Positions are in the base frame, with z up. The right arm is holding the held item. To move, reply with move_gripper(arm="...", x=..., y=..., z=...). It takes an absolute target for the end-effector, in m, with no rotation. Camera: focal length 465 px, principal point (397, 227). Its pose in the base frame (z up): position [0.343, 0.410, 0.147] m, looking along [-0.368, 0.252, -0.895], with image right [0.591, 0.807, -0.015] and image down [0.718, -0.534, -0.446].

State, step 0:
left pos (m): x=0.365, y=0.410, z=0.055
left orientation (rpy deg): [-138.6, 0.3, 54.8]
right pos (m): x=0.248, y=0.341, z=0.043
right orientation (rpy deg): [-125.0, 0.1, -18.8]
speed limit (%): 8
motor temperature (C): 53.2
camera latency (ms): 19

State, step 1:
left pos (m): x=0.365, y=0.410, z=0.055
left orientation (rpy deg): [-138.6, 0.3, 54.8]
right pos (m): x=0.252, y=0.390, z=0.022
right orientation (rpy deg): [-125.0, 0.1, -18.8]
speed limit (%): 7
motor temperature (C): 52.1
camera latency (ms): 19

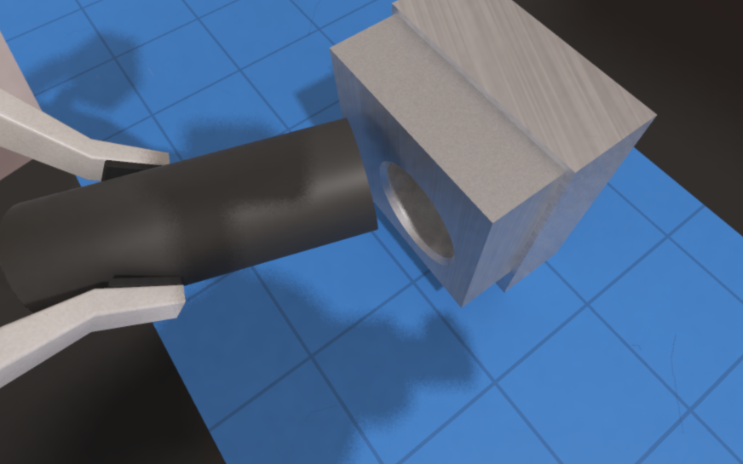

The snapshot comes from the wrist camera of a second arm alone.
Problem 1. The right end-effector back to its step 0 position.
move_gripper(arm="right", x=0.248, y=0.341, z=0.043)
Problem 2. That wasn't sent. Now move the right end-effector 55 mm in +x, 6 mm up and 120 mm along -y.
move_gripper(arm="right", x=0.307, y=0.270, z=0.028)
